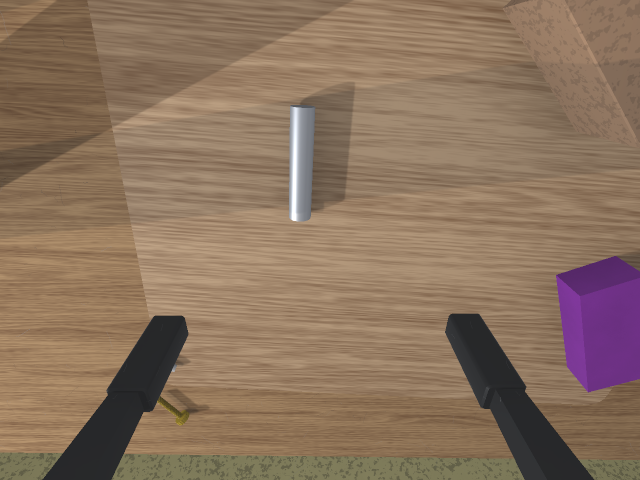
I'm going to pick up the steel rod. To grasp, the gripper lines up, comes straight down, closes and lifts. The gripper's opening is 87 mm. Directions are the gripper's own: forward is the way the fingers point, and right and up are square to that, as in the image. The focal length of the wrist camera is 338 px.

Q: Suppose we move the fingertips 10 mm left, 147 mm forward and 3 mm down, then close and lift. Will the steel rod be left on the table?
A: No
